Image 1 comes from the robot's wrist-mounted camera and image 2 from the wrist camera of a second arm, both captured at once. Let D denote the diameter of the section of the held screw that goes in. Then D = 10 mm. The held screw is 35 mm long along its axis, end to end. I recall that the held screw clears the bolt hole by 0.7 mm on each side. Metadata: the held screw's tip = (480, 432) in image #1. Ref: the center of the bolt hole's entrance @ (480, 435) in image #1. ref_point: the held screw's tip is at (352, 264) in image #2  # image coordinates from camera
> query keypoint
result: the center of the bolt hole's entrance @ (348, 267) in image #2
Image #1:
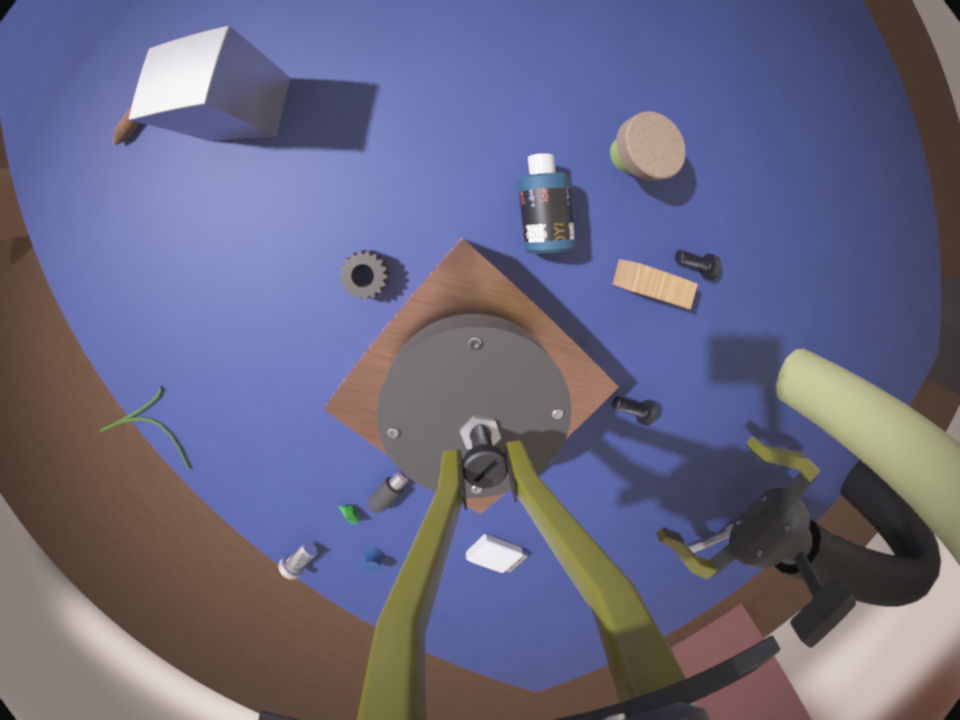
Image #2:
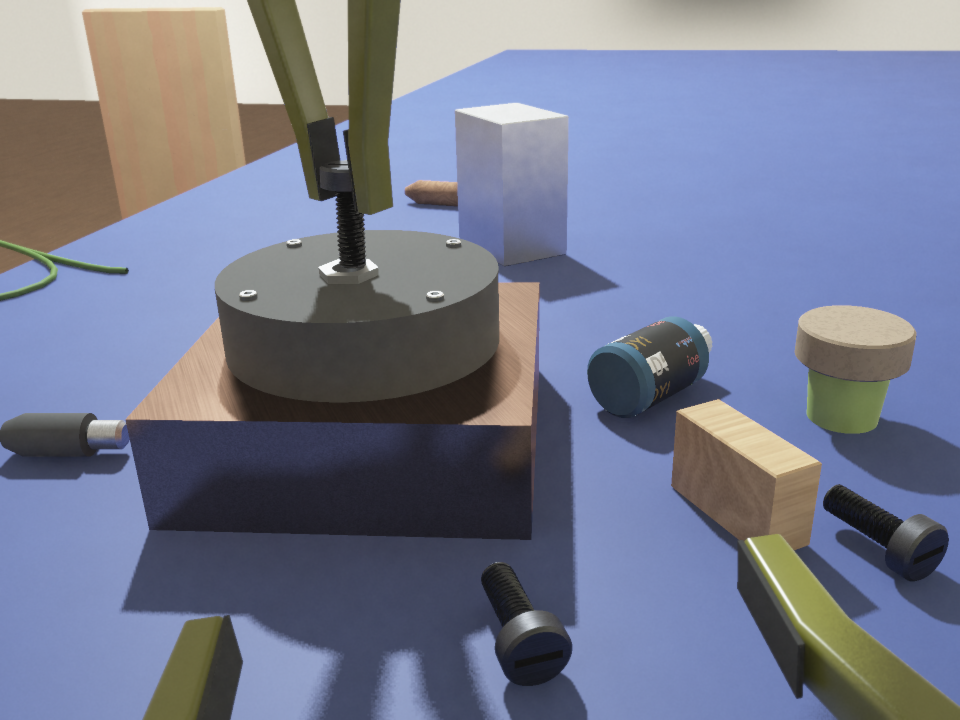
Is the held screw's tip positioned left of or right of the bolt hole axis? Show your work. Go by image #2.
Tip at (352, 264), bolt hole at (348, 267)
Gap along the axis ≈ 0.4 mm
Pushed straight in, it lands at (352, 265)
Its miss has a component of 4.8 px right
Scale that way ≈ 2.87 px/mm
Offset = 4.8 / 2.87 = 1.7 mm
So: Right

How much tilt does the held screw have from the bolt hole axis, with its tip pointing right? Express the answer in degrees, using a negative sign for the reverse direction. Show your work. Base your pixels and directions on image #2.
Tip at (352, 264)
30 mm back along its center line: (348, 179)
If it were straight, that would be at (345, 180)
The difference has a component of 3.1 px right
At about 2.98 px/mm, that's 3.1 / 2.98 = 1.0 mm
Its rear end leans asin(1.0 / 30) = 2° that way, so its tip points left
So: -2

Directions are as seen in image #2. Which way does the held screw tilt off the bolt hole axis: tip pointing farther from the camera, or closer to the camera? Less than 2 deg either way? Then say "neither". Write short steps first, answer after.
If it were straight, the held screw would be seen about 72° from end-on
It's seen about 73° from end-on
Its rear end leans 73 - 72 = 1° farther from the camera, so its tip points closer to the camera
So: neither
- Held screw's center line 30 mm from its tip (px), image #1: (484, 465)
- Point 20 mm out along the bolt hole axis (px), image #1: (484, 458)
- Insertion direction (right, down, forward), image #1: [-0.07, -0.34, 0.94]
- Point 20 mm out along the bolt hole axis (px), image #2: (343, 211)
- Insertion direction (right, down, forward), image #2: [0.03, 0.91, 0.42]
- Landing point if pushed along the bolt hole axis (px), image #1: (480, 432)

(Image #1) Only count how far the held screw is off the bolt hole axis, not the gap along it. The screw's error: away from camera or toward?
Toward the camera.
